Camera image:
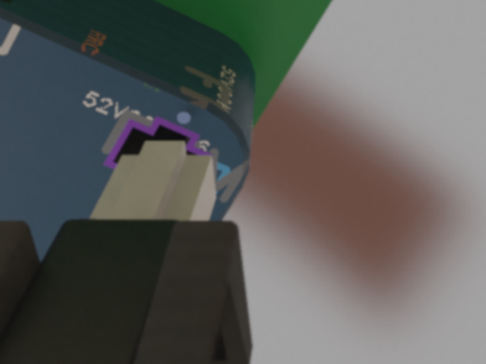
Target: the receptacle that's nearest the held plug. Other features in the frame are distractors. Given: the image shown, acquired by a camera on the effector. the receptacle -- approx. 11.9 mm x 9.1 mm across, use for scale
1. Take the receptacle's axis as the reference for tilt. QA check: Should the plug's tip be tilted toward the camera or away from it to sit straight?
The tip should be tilted 5° away from the camera.

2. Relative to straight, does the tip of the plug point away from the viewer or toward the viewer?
toward

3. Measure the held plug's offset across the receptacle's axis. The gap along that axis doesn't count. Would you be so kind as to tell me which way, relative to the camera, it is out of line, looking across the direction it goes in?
Toward the camera

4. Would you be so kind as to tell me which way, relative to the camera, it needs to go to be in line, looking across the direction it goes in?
Away from the camera

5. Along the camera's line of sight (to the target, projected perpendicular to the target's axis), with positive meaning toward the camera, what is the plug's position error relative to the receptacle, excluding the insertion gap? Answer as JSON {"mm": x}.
{"mm": 9.6}

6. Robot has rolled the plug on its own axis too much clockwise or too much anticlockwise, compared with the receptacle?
anticlockwise

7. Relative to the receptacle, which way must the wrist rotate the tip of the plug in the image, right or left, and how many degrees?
Left, 6 degrees

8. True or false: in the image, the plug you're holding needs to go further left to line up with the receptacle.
True

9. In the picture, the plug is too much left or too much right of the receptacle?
Too much right

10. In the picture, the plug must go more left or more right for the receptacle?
More left
